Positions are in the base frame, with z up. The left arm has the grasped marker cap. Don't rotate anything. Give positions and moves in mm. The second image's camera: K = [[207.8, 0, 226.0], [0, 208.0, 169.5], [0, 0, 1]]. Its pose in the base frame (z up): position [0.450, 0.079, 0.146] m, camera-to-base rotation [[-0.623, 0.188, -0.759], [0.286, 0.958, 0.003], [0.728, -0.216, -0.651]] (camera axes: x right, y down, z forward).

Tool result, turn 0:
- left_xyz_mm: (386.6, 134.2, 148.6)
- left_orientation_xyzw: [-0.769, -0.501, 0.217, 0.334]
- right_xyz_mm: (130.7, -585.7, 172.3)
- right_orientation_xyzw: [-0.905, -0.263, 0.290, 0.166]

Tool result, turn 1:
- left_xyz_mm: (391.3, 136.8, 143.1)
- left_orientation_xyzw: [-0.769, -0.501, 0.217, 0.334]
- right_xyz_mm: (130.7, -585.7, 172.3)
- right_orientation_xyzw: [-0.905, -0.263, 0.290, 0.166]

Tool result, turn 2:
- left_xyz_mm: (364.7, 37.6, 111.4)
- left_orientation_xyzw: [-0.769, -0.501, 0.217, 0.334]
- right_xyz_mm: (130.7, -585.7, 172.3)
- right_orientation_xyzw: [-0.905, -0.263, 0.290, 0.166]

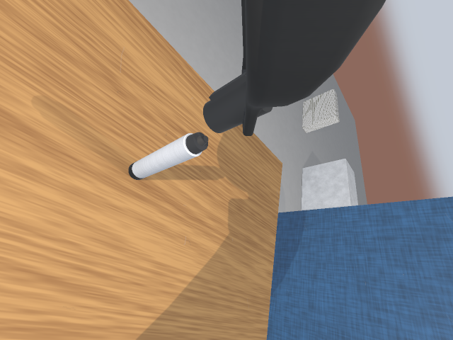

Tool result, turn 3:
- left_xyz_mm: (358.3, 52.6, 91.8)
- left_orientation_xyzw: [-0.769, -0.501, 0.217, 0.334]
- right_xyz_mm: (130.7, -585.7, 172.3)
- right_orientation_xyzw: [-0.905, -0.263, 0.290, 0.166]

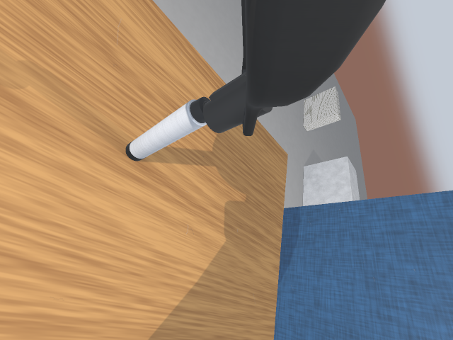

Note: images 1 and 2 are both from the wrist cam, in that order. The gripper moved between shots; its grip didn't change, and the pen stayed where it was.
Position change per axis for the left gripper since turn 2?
(-6.4, 15.0, -19.6)

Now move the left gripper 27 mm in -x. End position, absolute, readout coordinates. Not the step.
(331.3, 52.6, 91.8)
